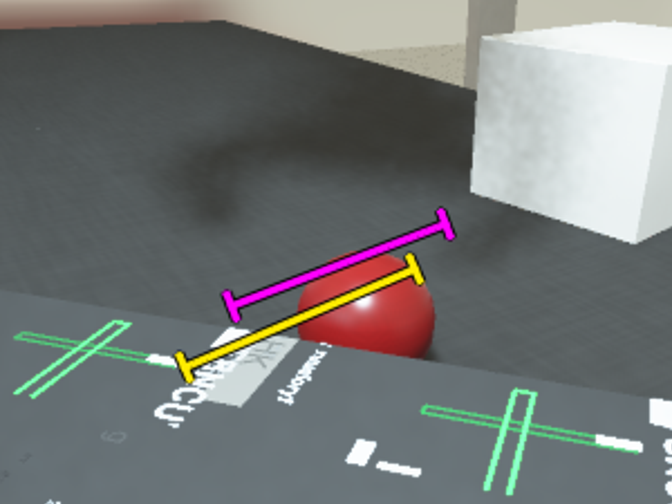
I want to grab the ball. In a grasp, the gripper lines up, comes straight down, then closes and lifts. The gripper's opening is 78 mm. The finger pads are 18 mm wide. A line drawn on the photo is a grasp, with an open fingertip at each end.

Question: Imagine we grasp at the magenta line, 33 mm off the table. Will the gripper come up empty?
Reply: Yes
